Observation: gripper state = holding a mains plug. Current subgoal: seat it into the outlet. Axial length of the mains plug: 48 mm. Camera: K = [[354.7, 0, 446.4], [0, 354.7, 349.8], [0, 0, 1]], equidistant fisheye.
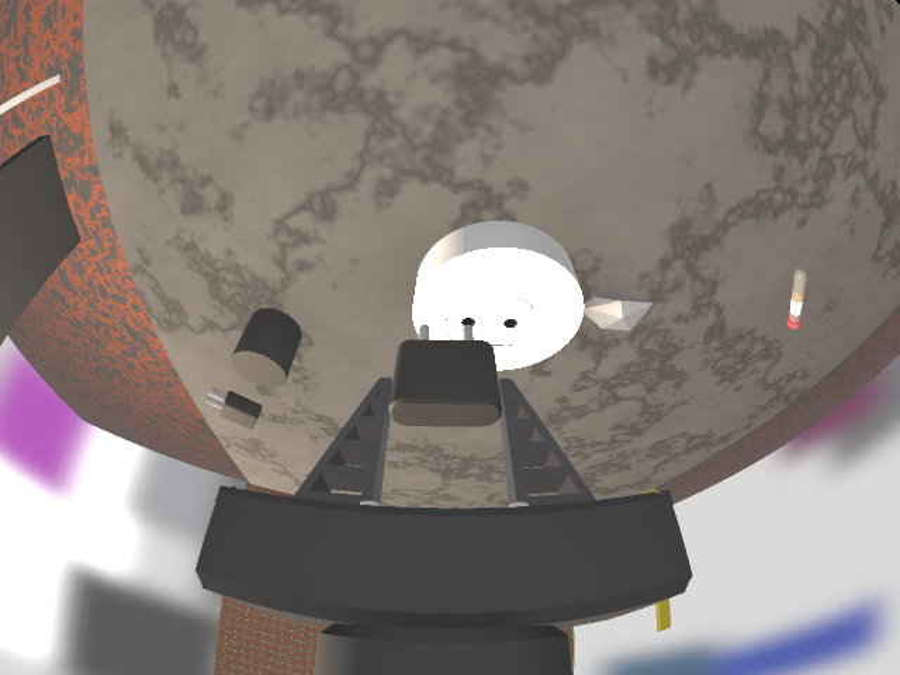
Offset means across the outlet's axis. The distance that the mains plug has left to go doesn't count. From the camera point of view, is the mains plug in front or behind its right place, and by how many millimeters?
In front, 1.5 mm

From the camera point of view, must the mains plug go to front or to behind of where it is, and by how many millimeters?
To behind, 1.5 mm

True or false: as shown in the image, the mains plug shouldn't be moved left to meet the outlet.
True

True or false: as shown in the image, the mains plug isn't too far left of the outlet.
False

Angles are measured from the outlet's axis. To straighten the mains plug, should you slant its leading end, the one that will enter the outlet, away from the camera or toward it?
toward

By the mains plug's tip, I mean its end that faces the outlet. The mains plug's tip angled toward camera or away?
away

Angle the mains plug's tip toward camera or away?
toward

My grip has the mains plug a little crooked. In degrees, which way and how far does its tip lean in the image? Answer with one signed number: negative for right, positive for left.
2°
